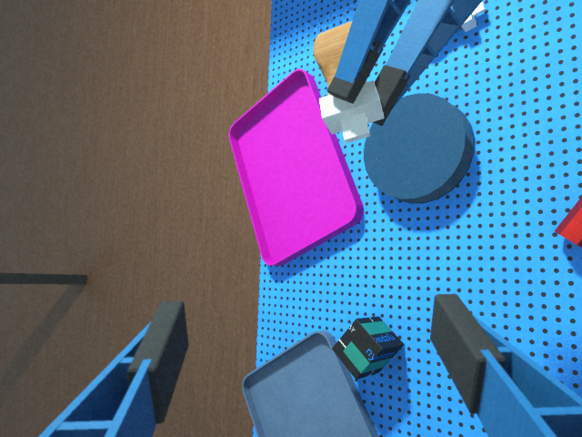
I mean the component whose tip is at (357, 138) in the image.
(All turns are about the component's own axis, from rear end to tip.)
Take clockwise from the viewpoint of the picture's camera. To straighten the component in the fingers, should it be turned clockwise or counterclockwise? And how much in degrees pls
counterclockwise, 19°
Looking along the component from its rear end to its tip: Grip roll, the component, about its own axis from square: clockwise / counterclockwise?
counterclockwise
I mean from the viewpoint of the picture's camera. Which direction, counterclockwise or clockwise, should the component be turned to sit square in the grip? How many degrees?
counterclockwise, 19°
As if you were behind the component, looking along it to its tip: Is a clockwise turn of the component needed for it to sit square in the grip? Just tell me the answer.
yes
